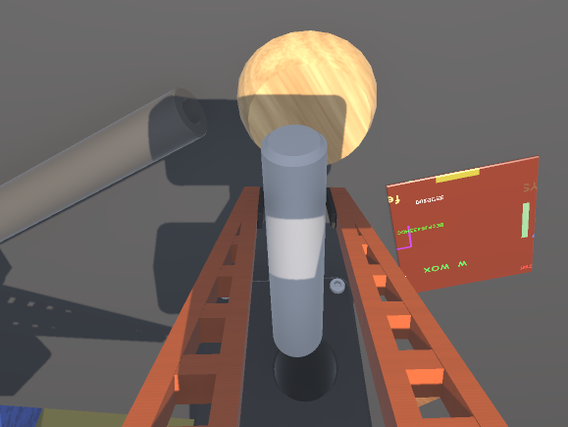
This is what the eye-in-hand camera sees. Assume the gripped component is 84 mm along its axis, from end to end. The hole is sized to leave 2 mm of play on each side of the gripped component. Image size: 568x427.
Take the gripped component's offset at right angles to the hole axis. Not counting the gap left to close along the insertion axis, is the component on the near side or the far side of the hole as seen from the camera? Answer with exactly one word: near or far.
far
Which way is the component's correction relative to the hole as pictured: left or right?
Right
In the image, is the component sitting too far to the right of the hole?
No
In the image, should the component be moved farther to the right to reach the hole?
Yes
